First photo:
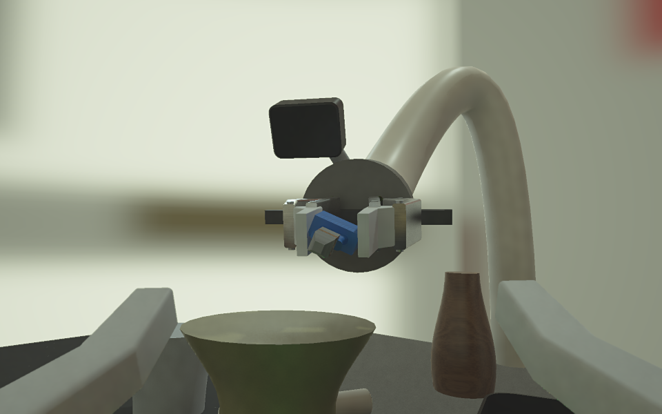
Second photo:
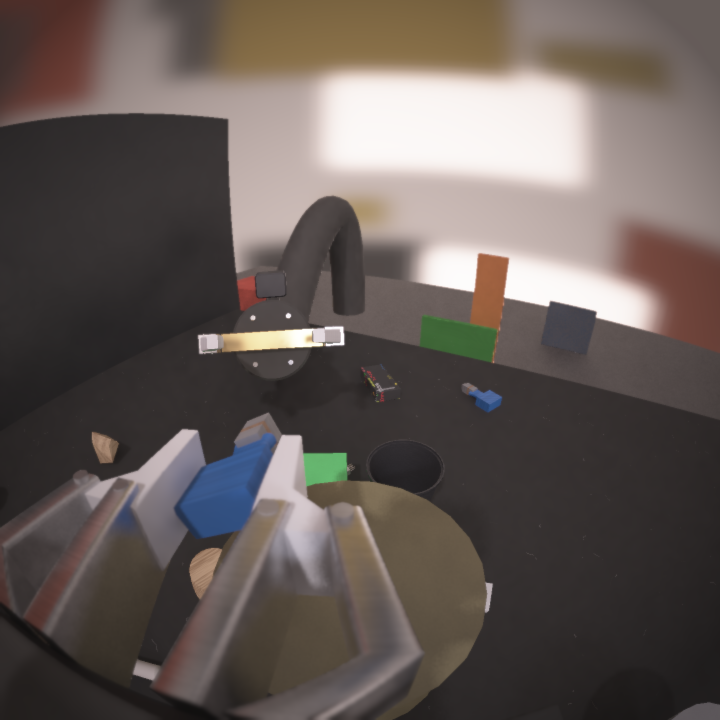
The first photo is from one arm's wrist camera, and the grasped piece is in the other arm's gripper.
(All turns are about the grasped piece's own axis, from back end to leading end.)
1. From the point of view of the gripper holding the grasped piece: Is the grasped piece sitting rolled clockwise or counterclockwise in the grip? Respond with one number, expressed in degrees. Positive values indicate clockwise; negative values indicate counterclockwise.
-24.0
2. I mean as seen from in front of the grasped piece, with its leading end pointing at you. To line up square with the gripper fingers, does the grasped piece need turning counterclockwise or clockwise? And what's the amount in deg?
24.0 degrees counterclockwise
